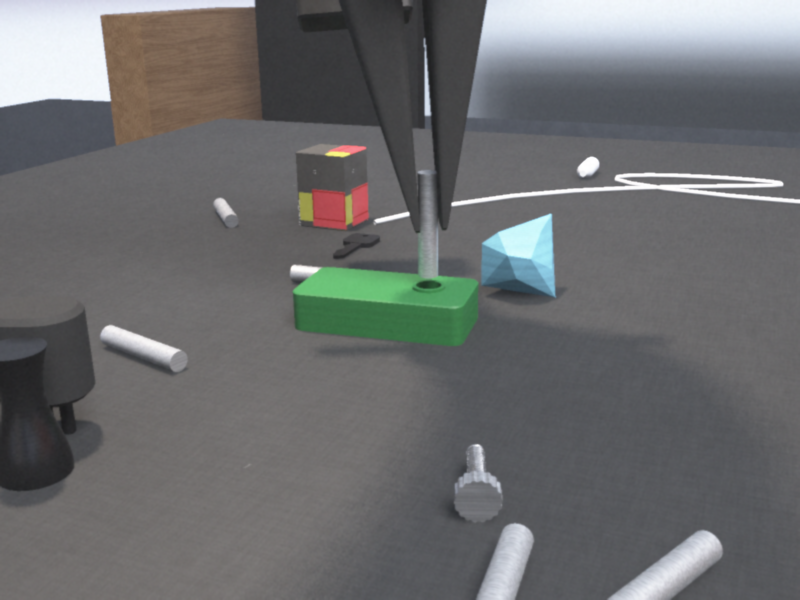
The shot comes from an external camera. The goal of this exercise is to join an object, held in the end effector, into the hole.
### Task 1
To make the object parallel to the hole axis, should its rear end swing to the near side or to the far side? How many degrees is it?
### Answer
0°
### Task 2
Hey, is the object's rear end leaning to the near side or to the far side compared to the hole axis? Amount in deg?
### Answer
0°
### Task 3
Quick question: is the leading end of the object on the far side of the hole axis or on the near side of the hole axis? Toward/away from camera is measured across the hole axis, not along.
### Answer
far side
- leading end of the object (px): (428, 275)
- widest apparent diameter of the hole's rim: 26 px
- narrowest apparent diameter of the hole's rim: 8 px
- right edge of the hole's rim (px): (441, 284)
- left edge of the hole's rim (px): (415, 284)
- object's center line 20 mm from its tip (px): (428, 233)
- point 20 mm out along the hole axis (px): (428, 243)
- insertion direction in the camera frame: [0.01, 0.94, 0.34]
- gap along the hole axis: 3.7 mm
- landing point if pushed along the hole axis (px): (428, 282)
